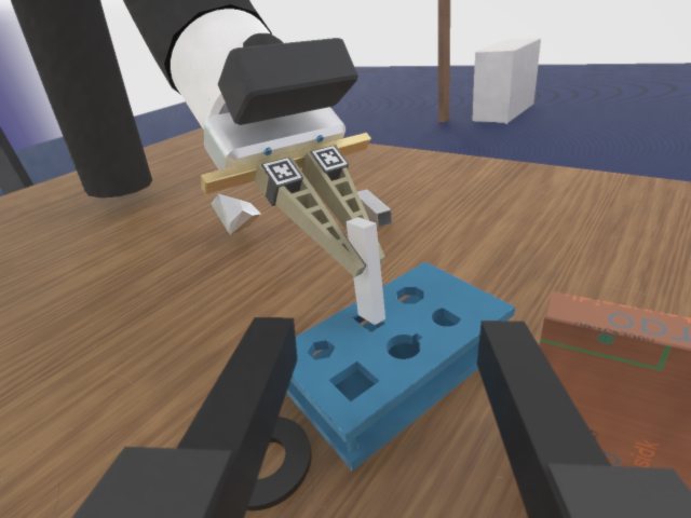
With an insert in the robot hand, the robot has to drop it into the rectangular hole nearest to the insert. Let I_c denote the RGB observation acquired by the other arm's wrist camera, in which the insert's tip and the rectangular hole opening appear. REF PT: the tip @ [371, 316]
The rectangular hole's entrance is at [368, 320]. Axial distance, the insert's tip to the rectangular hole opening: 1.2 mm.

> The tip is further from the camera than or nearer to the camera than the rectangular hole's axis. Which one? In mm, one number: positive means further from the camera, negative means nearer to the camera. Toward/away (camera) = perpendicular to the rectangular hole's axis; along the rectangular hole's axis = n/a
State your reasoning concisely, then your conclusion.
Tip at [371, 316], rectangular hole at [368, 320]
Gap along the axis ≈ 1.2 mm
Pushed straight in, it lands at [371, 318]
Its miss has a component of 1.8 px further from the camera
Scale that way ≈ 1.16 px/mm
Offset = 1.8 / 1.16 = 1.6 mm
=> +1.6
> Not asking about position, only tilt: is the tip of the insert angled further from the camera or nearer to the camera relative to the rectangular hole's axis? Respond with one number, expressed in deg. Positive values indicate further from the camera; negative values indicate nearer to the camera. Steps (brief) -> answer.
If it were straight, the insert would be seen about 50° from end-on
It's seen about 56° from end-on
Its top leans 56 - 50 = 6° further from the camera, so its tip points nearer to the camera
=> -6
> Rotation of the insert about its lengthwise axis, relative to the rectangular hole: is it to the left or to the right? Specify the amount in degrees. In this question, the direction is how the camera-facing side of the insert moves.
1 degree right
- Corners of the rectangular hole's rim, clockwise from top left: [353, 318], [365, 310], [383, 323], [371, 331]
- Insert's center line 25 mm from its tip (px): [367, 278]
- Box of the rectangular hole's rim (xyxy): [353, 310, 383, 331]
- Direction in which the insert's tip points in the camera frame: [0.11, 0.88, 0.45]
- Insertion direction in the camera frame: [0.12, 0.83, 0.55]
